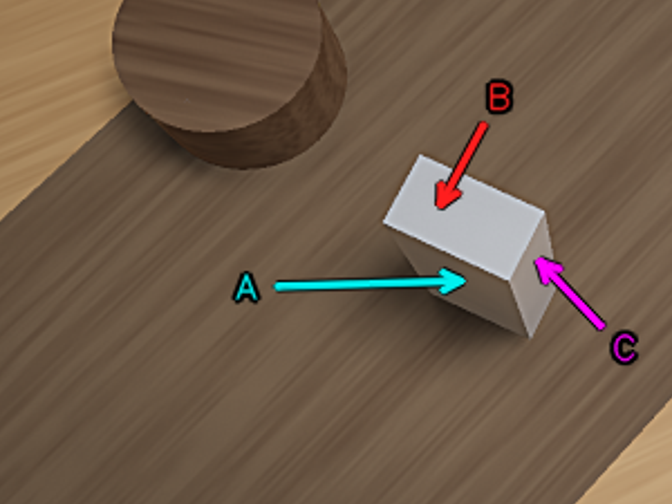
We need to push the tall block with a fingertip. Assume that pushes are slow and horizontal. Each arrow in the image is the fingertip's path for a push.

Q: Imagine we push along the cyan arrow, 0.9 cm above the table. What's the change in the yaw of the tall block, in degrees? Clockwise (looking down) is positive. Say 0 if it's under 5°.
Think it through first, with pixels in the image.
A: The push goes from (277, 286) to (460, 280).
In the image, it goes mostly right.
The center of mass is at (481, 257). Projected to the push's height, it's at (491, 280).
The push's line passes through the center of mass.
Pushing right, through the center of mass, slides it with almost no turn.
Answer: 0
